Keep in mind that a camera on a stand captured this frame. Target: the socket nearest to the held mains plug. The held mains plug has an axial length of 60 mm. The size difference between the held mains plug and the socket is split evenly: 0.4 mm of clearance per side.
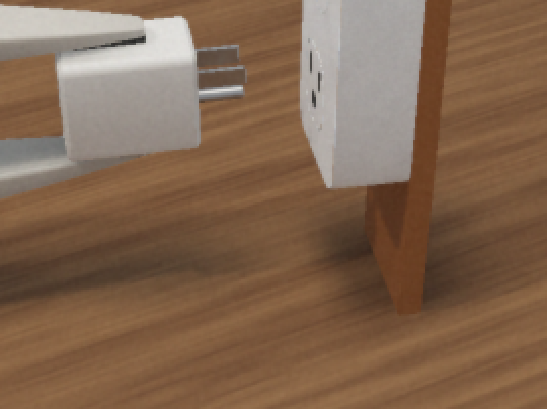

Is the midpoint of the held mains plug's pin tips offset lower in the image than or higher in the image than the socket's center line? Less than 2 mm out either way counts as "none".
Higher
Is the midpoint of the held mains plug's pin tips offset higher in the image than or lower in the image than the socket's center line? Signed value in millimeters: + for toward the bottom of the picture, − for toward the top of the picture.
-4.7
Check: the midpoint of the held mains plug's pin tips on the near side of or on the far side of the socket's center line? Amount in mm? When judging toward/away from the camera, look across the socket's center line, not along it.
Can't tell exactly from this view: probably between 5.0 mm to the near side and 9.0 mm to the far side. A closer look or another angle would help.
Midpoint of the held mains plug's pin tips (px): [242, 76]
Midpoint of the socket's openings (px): [314, 84]
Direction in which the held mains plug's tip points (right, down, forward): [0.98, -0.12, 0.18]
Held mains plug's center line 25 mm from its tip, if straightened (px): [167, 83]
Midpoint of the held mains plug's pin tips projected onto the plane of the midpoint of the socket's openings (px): [312, 70]
